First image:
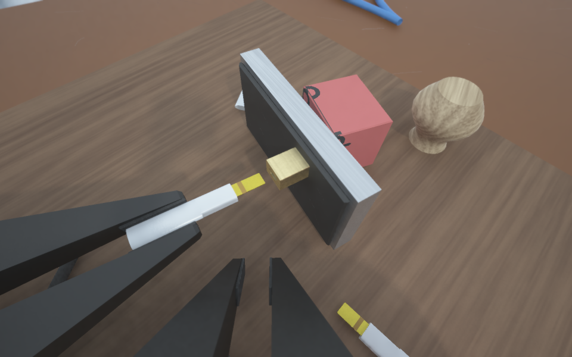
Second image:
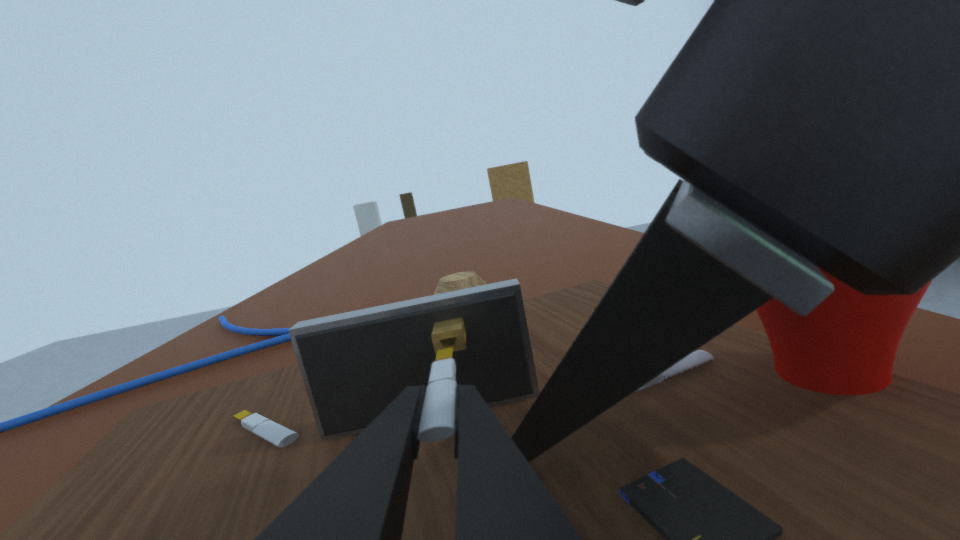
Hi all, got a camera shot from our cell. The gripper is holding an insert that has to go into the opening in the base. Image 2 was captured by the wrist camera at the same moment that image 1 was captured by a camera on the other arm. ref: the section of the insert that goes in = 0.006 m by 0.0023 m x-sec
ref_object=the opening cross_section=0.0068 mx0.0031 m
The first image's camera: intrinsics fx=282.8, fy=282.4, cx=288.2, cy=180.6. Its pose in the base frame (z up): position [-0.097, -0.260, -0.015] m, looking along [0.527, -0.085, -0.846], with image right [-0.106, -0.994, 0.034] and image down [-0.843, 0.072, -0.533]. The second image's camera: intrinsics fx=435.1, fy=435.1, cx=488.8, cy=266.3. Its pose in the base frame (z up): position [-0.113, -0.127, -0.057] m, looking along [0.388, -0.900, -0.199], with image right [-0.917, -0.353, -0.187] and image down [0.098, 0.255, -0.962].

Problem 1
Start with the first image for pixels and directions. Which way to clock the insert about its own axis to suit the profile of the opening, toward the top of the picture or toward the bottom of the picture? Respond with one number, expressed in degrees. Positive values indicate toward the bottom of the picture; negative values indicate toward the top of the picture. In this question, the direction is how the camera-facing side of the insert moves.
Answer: 0

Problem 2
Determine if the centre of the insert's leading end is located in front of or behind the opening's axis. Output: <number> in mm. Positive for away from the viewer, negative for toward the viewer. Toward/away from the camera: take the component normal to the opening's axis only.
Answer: 2

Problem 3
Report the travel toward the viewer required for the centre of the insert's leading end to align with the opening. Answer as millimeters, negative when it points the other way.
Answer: 2
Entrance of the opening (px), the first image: (273, 175)
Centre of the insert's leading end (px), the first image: (262, 179)
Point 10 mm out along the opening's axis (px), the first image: (251, 185)
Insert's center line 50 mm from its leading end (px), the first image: (143, 233)
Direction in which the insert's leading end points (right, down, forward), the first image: [0.86, -0.41, 0.30]
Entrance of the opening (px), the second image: (448, 341)
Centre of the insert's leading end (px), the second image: (445, 351)
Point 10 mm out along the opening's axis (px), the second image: (447, 351)
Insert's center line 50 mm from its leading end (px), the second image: (437, 423)
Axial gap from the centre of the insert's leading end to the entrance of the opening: 4 mm
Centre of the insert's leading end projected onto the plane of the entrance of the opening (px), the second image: (446, 346)
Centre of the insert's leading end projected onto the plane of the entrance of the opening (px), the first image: (271, 175)

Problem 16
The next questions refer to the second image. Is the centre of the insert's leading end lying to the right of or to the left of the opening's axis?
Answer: Left

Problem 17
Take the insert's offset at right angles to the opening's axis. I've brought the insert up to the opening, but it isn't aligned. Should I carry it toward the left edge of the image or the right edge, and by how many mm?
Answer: The right edge, 1 mm
